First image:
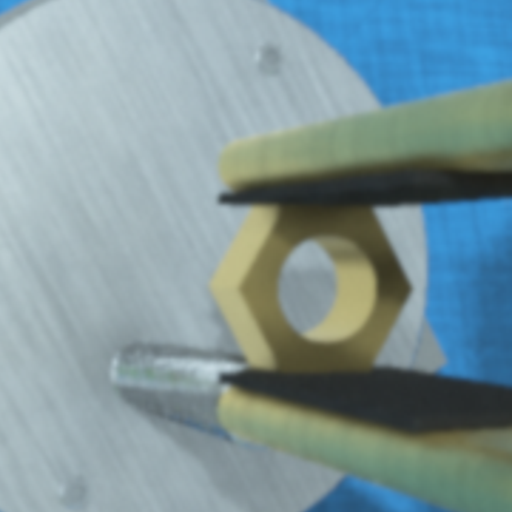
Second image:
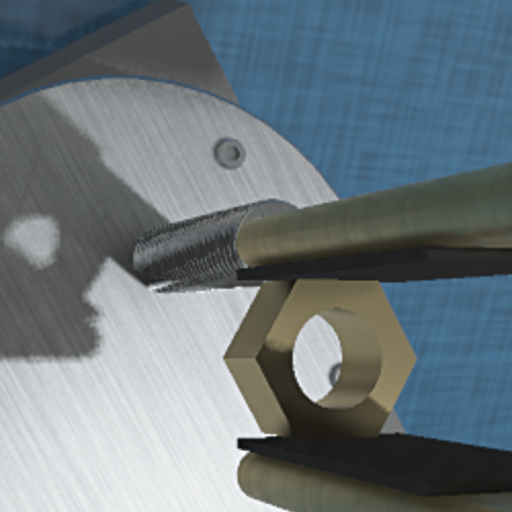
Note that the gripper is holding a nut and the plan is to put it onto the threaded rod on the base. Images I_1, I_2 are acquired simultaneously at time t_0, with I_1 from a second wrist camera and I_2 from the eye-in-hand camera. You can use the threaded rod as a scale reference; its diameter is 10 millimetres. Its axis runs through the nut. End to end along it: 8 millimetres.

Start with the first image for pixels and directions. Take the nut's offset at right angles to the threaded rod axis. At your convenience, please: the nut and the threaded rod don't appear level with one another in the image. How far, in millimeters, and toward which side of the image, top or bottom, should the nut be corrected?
Toward the bottom, 12.9 mm

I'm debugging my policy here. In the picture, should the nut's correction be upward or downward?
Downward
